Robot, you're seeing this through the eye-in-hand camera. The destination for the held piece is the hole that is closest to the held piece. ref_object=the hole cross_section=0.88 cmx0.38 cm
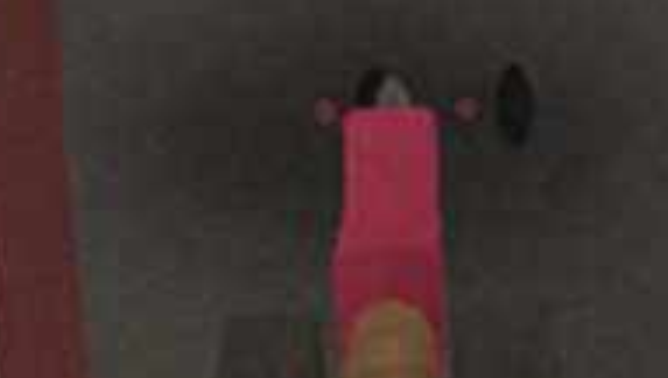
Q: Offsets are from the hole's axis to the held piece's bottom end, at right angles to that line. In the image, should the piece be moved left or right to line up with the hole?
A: Left
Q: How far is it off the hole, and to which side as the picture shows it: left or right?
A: 1.8 mm to the right
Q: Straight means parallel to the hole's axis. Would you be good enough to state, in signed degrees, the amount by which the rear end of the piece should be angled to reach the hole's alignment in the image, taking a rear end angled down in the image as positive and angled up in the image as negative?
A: -10.9°
